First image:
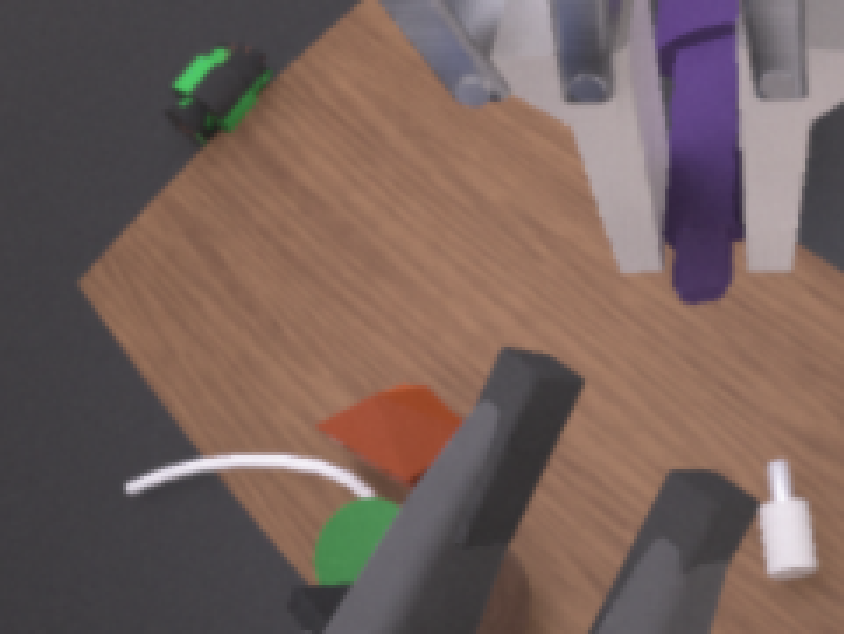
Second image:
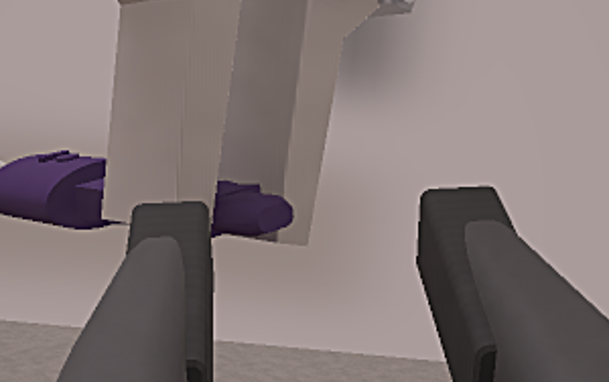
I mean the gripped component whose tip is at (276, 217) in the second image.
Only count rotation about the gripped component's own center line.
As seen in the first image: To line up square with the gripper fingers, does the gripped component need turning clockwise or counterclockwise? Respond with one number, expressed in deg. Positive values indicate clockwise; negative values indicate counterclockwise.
20

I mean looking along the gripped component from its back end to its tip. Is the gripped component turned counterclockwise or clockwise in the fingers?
Clockwise

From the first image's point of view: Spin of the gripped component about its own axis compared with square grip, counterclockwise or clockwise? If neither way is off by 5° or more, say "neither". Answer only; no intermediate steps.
Counterclockwise

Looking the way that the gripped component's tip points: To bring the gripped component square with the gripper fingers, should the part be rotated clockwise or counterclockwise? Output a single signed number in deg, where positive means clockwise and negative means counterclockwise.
-20
